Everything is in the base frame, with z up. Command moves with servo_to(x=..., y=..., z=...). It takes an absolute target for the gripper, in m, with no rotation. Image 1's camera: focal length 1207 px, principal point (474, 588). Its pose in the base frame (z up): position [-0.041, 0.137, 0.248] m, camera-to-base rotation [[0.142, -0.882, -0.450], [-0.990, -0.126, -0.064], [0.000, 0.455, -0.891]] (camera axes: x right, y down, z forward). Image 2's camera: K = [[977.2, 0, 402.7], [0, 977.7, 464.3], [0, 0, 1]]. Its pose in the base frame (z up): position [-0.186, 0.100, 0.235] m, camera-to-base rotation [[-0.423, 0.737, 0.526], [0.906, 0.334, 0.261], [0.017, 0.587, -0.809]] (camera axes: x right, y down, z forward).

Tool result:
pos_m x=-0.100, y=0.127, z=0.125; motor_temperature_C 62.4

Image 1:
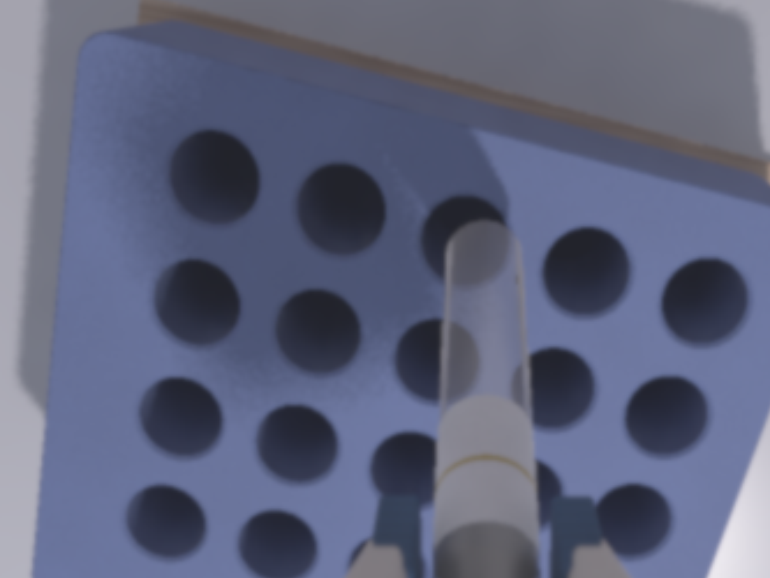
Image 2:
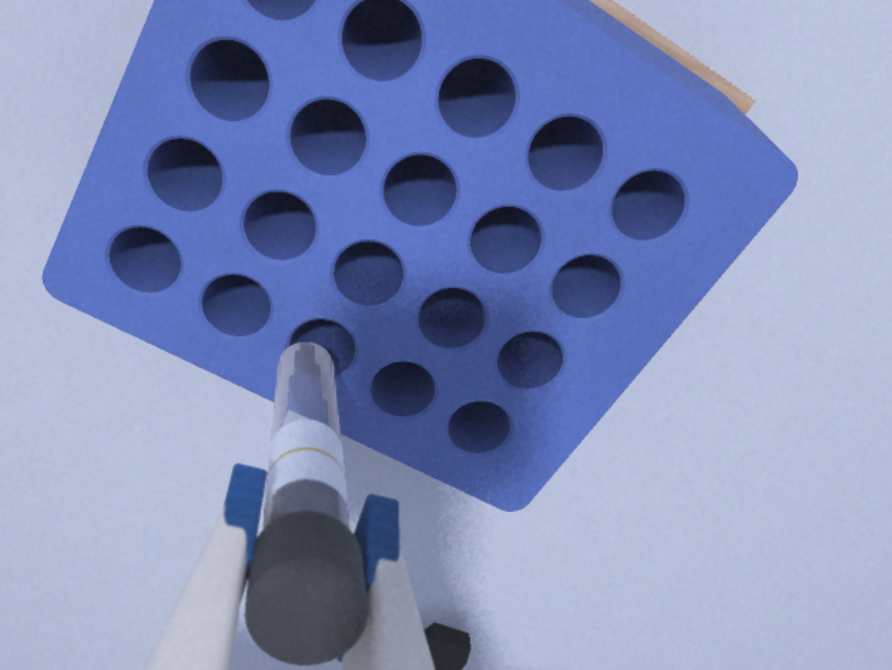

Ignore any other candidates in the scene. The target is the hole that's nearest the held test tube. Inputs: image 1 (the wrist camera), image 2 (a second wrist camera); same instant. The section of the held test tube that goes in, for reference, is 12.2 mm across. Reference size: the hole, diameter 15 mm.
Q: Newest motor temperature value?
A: 62.4 C
